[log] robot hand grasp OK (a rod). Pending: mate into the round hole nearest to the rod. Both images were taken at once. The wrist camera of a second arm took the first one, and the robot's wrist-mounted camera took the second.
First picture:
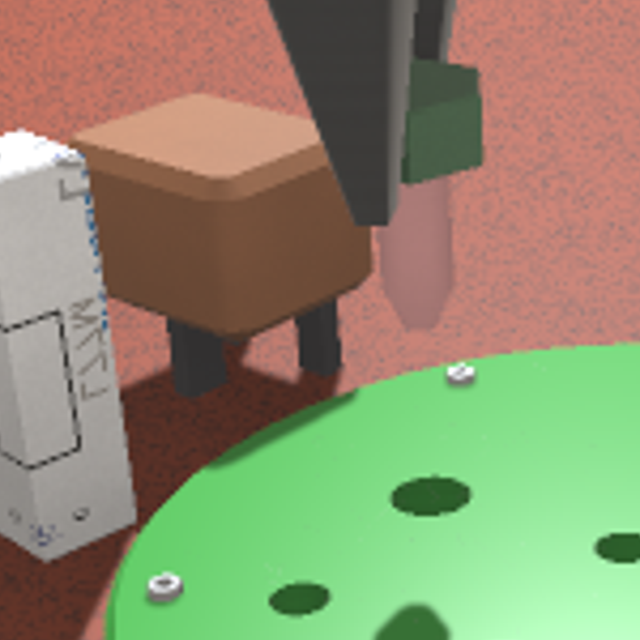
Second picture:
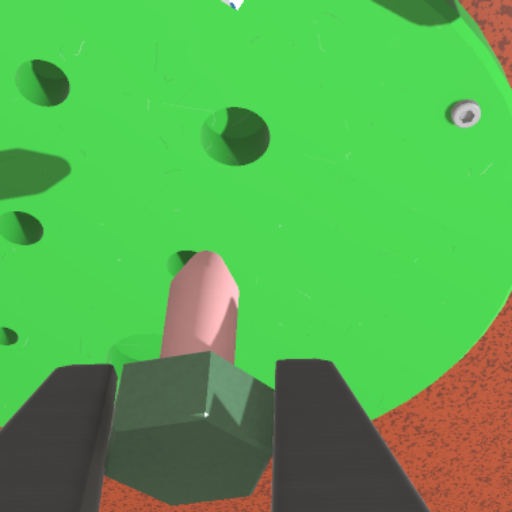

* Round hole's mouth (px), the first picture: (430, 496)
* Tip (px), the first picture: (420, 323)
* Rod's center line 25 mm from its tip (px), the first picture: (409, 141)
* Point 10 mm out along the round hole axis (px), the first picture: (426, 431)
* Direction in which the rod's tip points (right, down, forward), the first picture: [0.04, 0.87, 0.50]
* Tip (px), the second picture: (207, 262)
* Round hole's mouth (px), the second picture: (235, 137)
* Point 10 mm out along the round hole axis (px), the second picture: (235, 175)
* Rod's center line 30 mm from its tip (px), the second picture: (188, 447)
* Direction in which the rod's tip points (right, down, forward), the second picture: [-0.01, -0.76, 0.65]
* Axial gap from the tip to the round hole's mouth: 28 mm
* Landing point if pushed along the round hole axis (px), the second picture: (211, 144)
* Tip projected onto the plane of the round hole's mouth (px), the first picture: (432, 510)
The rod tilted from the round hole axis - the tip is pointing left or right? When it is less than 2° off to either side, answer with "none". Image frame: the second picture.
Right
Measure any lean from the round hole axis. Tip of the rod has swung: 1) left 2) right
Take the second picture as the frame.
2
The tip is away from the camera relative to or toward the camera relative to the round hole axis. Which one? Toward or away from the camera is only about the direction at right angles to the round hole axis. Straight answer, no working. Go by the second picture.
Away
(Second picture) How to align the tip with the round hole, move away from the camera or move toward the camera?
Toward
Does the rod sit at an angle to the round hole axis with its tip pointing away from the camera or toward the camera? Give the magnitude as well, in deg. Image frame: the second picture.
Toward, 1°
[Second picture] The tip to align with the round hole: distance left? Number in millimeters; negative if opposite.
-4
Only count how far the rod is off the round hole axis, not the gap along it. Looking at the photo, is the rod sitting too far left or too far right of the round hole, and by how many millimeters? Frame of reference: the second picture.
Too far left, 4 mm
